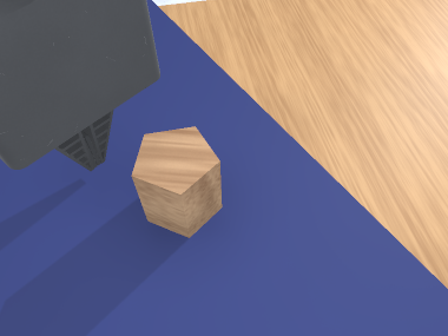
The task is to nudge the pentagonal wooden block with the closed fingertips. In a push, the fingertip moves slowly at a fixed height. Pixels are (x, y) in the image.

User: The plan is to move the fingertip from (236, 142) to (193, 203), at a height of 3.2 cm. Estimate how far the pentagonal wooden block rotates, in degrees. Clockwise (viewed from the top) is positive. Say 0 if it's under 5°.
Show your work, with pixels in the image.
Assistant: In the image, it goes mostly down.
The center of mass is at (179, 182). Projected to the push's height, it's at (177, 171).
The push's line passes right of the center of mass.
Pushing down, right of the center of mass, turns it clockwise.
Answer: 49
